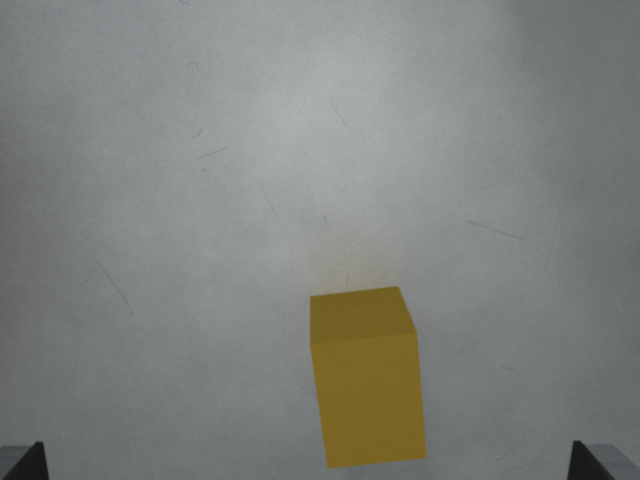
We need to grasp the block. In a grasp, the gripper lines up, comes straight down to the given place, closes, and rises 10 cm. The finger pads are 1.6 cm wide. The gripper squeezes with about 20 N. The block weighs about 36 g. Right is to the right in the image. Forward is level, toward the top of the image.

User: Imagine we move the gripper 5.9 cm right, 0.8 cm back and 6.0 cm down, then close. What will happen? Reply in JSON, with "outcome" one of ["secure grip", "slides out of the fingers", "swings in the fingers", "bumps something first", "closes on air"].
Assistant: {"outcome": "bumps something first"}
